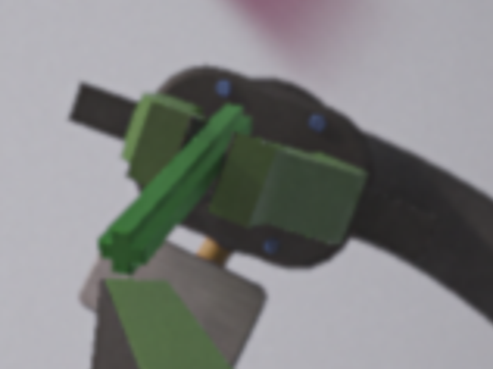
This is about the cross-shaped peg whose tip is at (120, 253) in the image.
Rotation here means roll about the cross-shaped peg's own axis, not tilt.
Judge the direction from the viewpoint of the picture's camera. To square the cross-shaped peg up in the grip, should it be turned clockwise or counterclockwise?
Clockwise
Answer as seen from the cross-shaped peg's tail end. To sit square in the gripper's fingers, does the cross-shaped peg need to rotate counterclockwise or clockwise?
Counterclockwise
